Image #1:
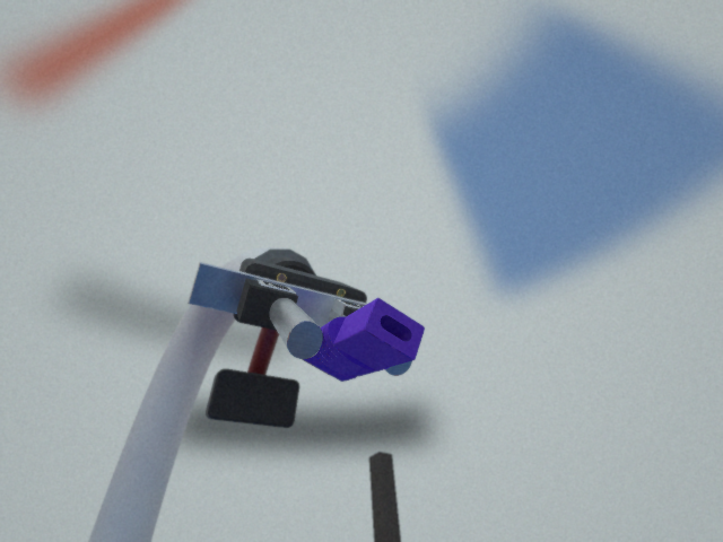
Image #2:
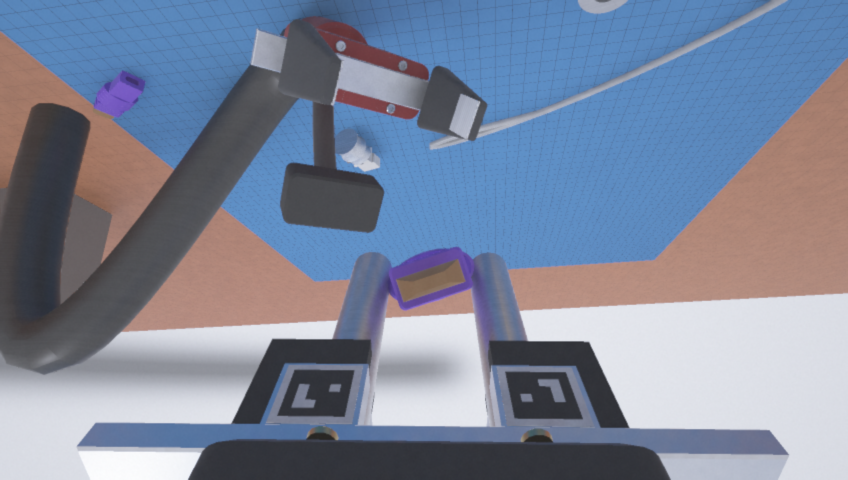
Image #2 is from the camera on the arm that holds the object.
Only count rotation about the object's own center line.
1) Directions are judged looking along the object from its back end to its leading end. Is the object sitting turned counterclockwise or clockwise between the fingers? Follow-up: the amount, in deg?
19 deg counterclockwise
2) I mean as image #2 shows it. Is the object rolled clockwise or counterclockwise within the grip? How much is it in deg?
19 deg counterclockwise
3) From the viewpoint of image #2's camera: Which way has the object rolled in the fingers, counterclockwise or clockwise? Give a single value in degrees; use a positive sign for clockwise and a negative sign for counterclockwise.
-19
